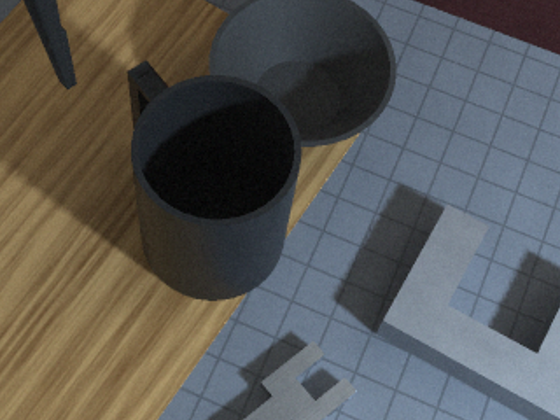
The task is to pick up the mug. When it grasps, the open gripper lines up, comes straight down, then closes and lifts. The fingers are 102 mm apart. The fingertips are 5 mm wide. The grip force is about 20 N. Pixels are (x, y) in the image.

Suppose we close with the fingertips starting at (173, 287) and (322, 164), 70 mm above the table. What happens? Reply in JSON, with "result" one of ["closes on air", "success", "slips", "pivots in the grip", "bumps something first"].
{"result": "slips"}
